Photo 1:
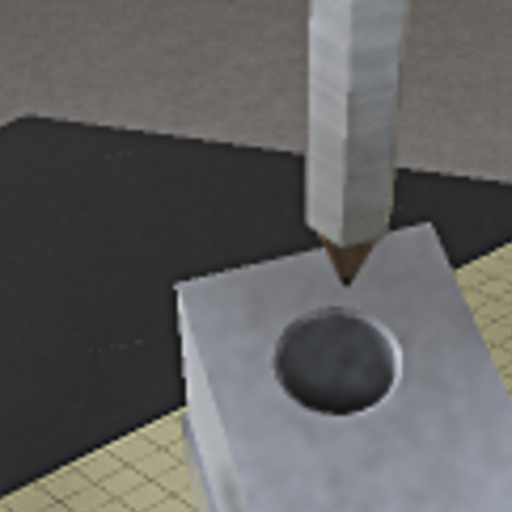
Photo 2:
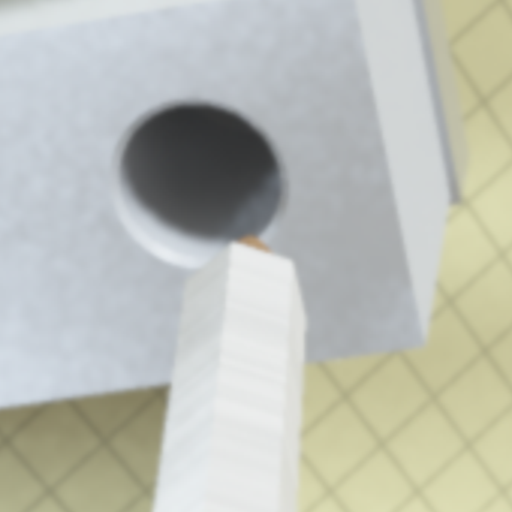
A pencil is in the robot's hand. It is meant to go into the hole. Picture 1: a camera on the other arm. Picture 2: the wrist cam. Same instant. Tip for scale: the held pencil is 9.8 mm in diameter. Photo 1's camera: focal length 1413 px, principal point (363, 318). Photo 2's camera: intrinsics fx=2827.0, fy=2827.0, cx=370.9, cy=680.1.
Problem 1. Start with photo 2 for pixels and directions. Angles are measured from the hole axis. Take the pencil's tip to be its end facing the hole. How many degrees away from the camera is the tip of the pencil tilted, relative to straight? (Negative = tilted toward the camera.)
2°
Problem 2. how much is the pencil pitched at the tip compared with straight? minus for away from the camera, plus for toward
-2°
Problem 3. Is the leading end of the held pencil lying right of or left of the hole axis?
Right
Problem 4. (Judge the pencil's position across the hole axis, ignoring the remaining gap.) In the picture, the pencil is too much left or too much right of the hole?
Too much right
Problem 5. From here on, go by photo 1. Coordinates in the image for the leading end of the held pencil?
(346, 283)
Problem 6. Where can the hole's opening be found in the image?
(338, 360)
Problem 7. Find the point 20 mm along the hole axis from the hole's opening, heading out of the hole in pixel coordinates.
(346, 264)
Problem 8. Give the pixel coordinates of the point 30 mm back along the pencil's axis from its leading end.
(356, 92)
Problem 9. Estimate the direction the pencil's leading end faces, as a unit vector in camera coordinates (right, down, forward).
[-0.04, 0.61, 0.79]
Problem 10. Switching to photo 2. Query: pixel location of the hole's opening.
(198, 184)
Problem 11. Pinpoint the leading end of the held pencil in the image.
(251, 239)
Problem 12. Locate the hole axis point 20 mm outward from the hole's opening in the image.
(163, 281)
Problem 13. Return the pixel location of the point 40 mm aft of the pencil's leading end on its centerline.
(230, 463)
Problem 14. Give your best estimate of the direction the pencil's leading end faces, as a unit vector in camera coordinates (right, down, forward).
[0.00, -0.52, 0.85]
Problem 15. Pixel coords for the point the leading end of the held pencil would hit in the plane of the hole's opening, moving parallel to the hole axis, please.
(263, 201)
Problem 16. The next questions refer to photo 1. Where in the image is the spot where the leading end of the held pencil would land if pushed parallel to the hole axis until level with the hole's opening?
(343, 321)
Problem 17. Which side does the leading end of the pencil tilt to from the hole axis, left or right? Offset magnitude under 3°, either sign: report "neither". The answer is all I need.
neither
